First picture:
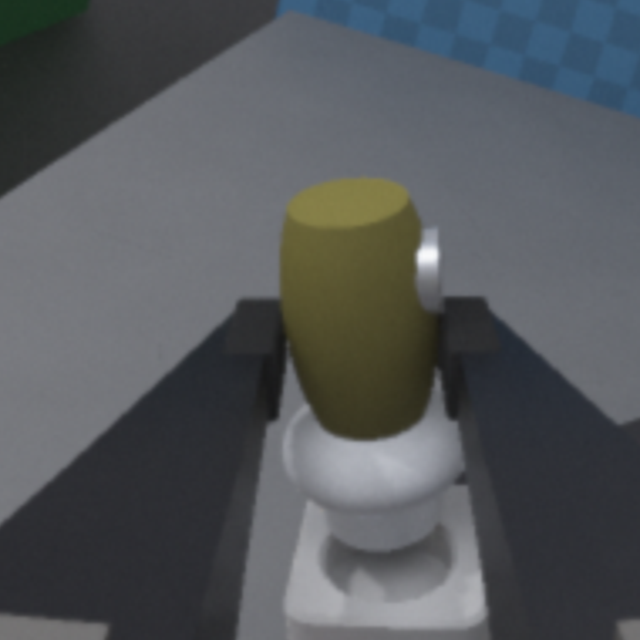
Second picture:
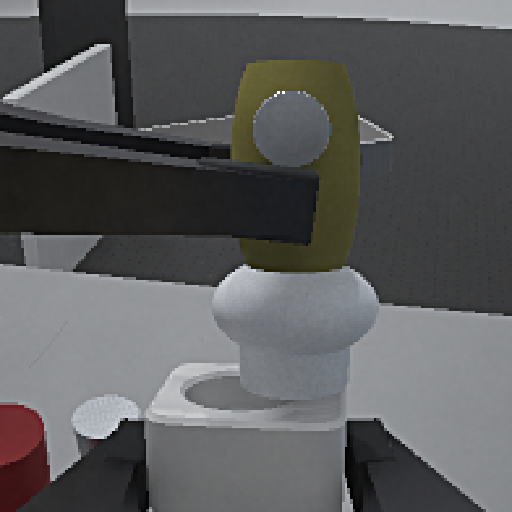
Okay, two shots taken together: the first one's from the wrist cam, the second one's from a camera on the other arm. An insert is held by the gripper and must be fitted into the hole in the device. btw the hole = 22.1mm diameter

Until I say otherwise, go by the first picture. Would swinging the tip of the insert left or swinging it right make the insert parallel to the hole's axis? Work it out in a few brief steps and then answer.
Tip at (383, 512)
50 mm back along its center line: (355, 270)
If it were straight, that would be at (371, 268)
The difference has a component of 15.7 px left
At about 6.42 px/mm, that's 15.7 / 6.42 = 2.4 mm
Its back end leans asin(2.4 / 50) = 3° that way, so its tip points right
Answer: left
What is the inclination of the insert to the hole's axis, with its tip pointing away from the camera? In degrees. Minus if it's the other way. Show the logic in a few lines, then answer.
If it were straight, the insert would be seen about 49° from end-on
It's seen about 49° from end-on
Its back end leans 49 - 49 = 0°
Answer: 0
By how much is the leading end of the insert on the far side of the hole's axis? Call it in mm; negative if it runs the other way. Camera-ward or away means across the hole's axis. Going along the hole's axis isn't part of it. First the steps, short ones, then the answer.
The first picture: tip at (383, 512), hole at (388, 554)
The second picture: tip at (294, 384), hole at (241, 388)
Let g be the gap along the axis, d the offset away from the first picture's camera, and s the offset to the right in the first picture
s ≈ -0.5 mm
In the first picture it looks 7.8 mm out along the axis: 0.73 g + 0.68 d = 7.8
In the second picture it looks 10.5 mm across the axis (right is positive): 1.0 d - 0.01 s = 10.5
Solving: g = 0.9 mm, d = 10.5 mm
Answer: 10.5
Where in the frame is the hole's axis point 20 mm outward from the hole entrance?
(384, 465)
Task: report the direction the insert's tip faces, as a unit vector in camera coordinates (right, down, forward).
[0.11, 0.95, 0.30]
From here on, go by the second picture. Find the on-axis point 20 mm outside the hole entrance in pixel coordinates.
(240, 289)
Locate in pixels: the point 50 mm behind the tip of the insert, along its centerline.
(295, 127)
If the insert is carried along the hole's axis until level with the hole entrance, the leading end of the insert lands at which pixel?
(294, 387)
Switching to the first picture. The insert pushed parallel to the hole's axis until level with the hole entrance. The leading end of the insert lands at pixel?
(383, 516)
